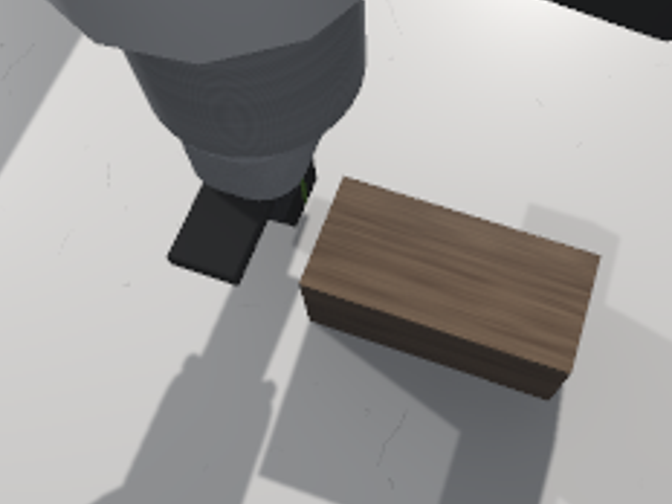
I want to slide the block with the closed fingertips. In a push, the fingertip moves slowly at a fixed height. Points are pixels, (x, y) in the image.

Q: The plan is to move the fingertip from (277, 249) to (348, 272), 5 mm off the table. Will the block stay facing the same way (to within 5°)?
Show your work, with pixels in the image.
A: In the image, it goes mostly right.
The center of mass is at (447, 289). Projected to the push's height, it's at (444, 303).
The push's line passes through the center of mass.
Pushing right, through the center of mass, slides it with almost no turn.
Answer: Yes.
